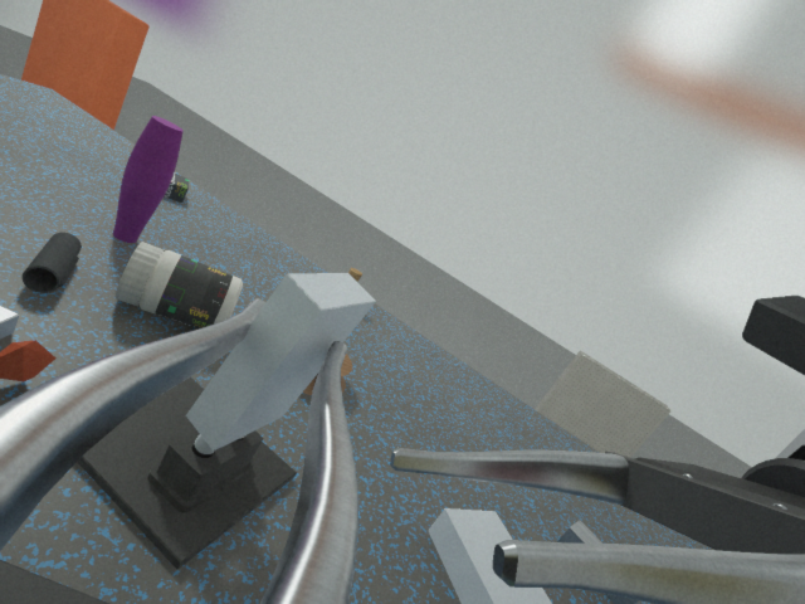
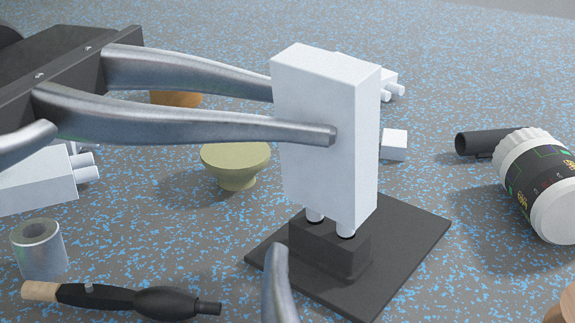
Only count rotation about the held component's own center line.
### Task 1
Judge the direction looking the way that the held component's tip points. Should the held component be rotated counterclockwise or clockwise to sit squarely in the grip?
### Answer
Counterclockwise
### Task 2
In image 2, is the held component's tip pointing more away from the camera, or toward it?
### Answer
Away
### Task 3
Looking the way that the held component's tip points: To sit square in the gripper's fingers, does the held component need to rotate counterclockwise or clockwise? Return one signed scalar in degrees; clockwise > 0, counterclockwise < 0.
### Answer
-25
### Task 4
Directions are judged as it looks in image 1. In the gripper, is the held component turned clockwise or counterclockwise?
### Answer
Clockwise
